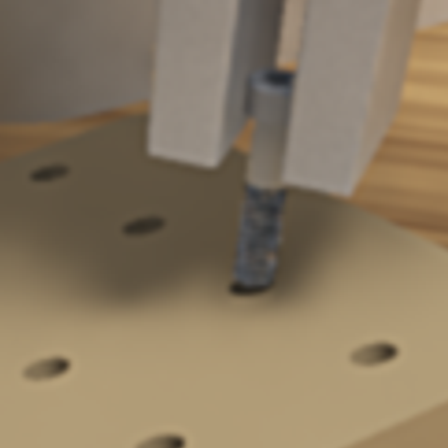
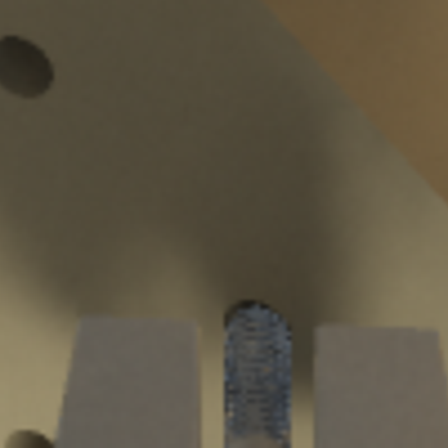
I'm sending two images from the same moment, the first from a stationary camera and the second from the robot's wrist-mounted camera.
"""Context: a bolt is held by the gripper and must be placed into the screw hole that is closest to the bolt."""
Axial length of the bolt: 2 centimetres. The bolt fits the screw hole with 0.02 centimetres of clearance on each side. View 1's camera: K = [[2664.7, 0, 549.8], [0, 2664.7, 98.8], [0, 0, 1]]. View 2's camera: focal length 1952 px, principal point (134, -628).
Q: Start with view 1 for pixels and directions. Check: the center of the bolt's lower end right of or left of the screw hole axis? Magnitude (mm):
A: right, 0.3 mm

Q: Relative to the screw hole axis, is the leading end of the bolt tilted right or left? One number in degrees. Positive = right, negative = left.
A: -16.5

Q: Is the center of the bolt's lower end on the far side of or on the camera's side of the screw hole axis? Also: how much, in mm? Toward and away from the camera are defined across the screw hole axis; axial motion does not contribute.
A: far side, 0.4 mm
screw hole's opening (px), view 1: (251, 285)
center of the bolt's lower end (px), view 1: (253, 277)
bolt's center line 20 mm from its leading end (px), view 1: (280, 83)
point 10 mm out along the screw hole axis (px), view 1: (233, 190)
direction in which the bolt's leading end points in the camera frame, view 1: [-0.16, 0.92, 0.35]
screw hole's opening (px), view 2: (257, 330)
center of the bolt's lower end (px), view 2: (257, 333)
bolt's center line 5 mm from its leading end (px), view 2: (257, 395)
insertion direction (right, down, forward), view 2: [0.34, -0.29, 0.89]
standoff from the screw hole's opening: 0.7 mm
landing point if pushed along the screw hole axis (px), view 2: (260, 325)
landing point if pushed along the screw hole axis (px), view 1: (254, 283)

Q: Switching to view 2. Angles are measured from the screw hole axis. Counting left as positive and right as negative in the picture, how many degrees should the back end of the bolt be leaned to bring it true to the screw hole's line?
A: 14.9°

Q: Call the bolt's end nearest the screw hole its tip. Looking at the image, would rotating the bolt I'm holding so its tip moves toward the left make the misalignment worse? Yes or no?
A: Yes

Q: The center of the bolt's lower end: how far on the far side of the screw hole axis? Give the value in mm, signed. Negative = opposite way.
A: -0.5
